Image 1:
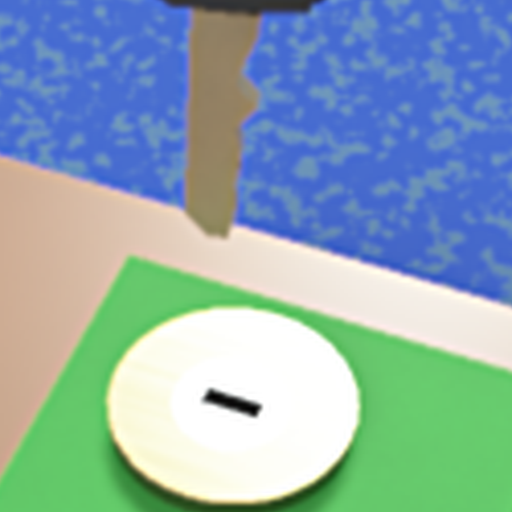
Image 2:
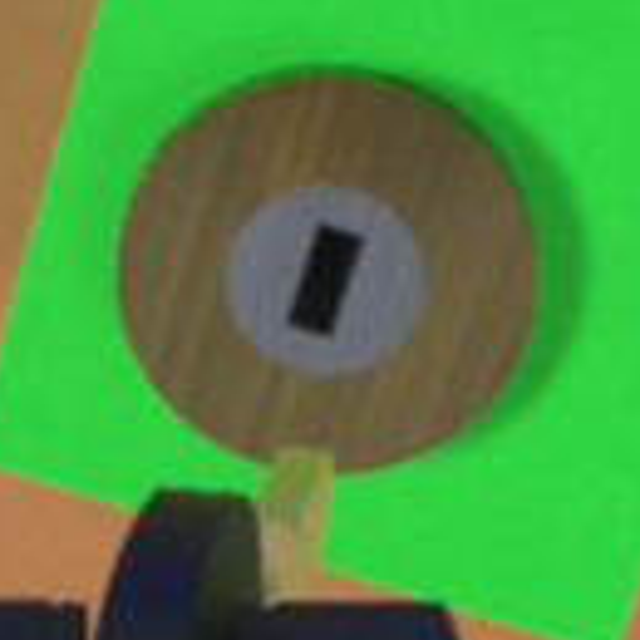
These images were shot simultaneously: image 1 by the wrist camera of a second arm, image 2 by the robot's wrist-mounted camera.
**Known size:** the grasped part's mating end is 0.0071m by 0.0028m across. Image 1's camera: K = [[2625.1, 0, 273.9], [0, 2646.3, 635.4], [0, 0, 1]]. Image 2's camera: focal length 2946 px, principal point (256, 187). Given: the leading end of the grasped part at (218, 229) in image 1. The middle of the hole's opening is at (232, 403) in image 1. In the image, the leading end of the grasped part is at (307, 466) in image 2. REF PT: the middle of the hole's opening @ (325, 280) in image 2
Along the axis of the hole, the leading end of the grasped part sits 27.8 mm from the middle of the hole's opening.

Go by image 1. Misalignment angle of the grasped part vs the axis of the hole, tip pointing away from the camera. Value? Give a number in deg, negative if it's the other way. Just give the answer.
-5
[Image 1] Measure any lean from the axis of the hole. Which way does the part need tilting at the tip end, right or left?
Right
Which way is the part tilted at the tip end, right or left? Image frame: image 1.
Left
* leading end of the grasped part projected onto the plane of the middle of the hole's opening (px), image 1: (218, 404)
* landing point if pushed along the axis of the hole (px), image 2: (329, 304)
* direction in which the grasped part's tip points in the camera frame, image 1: [-0.05, 0.65, 0.76]
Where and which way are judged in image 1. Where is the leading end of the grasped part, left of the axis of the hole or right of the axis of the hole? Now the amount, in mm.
left, 2 mm
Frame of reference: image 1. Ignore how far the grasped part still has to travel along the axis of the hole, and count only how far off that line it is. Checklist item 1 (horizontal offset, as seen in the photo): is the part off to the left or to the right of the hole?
Left
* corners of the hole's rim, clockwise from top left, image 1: (207, 383), (268, 402), (258, 423), (196, 403)
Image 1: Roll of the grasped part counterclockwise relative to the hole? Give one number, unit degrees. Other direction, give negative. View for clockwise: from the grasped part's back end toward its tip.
16
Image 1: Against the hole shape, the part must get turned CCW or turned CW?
CW
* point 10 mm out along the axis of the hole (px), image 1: (233, 343)
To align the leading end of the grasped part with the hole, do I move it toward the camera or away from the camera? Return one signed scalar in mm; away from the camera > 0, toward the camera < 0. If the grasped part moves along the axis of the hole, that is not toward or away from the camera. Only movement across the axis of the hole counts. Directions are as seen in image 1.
0
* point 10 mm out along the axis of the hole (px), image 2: (317, 332)
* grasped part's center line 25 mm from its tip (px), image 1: (227, 31)
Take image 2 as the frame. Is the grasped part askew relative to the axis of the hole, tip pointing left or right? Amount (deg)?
right, 5°
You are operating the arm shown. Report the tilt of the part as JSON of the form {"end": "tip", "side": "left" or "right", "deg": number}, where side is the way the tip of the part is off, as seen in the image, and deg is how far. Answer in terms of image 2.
{"end": "tip", "side": "right", "deg": 5}
